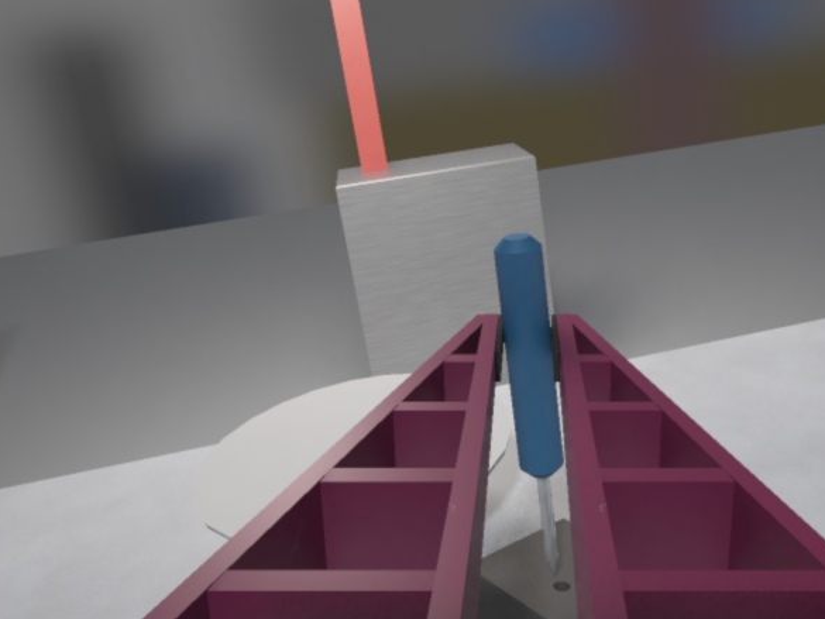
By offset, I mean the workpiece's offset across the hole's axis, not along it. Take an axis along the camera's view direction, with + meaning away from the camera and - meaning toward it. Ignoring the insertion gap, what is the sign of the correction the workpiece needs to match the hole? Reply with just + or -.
+
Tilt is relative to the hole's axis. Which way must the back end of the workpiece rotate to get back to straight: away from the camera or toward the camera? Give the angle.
Away from the camera, 6°
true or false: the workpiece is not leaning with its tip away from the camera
false
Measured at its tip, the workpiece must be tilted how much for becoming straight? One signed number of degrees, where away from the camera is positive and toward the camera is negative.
-6°
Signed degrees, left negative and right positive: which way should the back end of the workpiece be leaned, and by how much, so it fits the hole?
+6°
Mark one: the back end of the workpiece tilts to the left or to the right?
left
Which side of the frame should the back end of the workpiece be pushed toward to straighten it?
Right
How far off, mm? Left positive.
2 mm
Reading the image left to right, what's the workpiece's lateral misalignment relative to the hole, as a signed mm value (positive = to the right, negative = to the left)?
-2 mm
